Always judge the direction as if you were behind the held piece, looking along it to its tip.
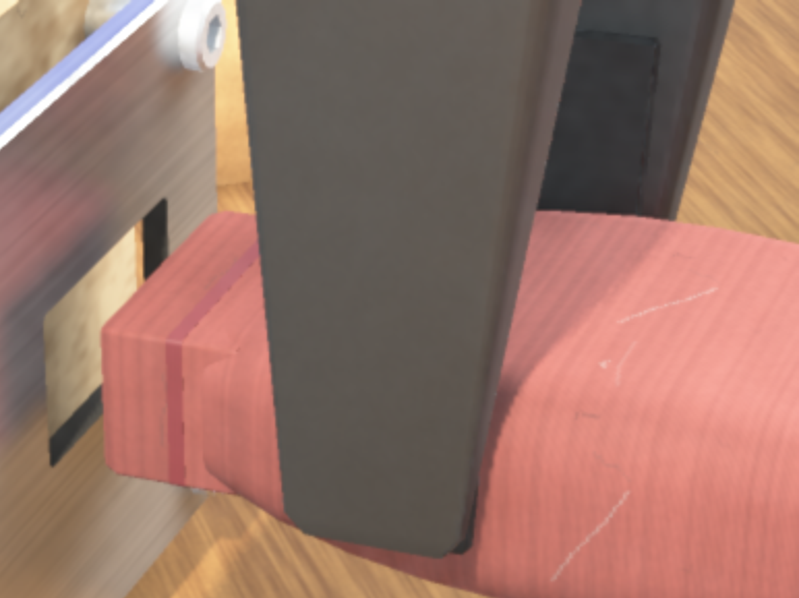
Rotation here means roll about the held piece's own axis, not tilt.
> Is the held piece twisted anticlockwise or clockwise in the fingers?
anticlockwise
